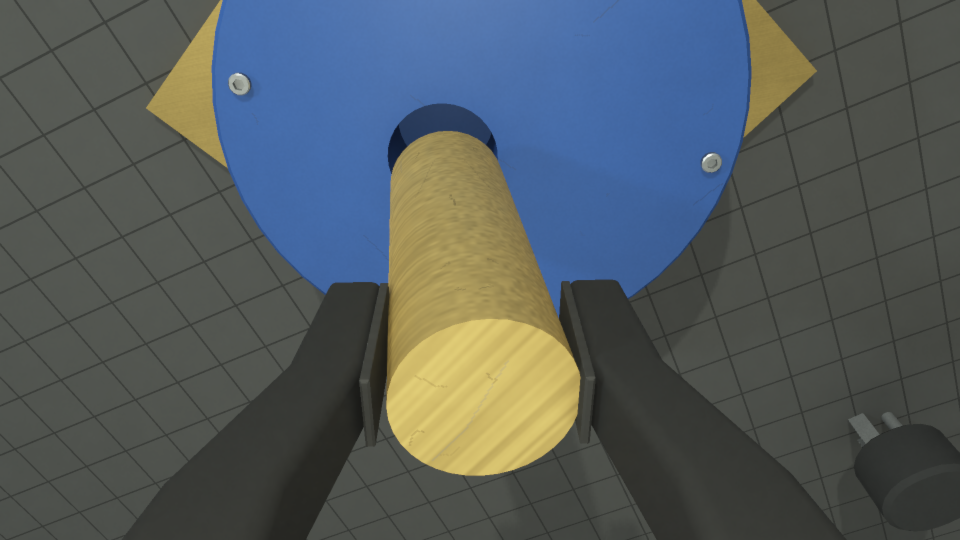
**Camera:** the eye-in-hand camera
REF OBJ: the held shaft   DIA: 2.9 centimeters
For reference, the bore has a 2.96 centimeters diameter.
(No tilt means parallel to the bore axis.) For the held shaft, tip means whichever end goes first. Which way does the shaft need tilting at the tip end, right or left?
Right
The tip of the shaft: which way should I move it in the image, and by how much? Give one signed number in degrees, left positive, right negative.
-5°
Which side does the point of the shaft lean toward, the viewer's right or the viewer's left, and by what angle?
The viewer's left, 5°
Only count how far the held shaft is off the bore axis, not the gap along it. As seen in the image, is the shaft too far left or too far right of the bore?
Too far right
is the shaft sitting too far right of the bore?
yes
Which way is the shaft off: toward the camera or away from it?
Away from the camera, 3.5 mm.
